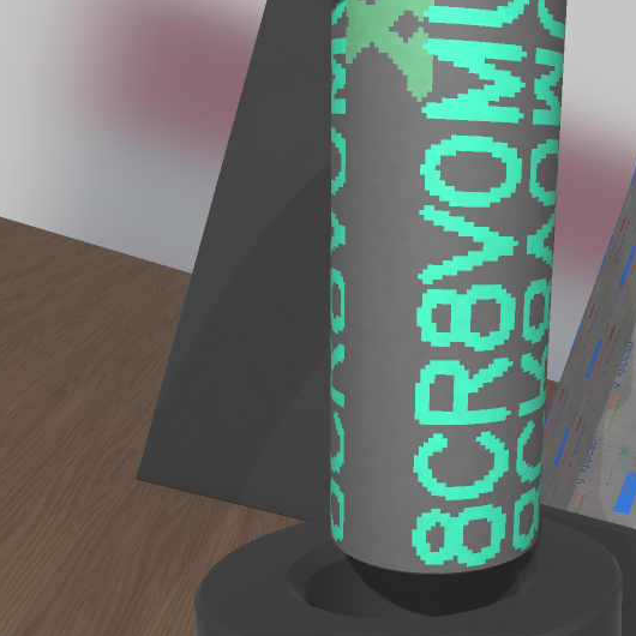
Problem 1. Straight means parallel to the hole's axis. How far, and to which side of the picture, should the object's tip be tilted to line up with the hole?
2° to the right
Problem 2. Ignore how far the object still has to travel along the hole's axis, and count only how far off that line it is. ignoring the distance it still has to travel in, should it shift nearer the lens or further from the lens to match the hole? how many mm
nearer the lens, 2 mm
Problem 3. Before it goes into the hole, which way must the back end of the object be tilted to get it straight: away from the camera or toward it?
The back end must be tilted 5° away from the camera.
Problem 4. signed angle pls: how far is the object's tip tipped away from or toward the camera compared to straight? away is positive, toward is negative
+5°
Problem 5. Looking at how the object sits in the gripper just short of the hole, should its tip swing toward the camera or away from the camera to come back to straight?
Its tip should swing 5° toward the camera.
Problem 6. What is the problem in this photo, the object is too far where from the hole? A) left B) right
B
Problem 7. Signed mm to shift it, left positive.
2 mm
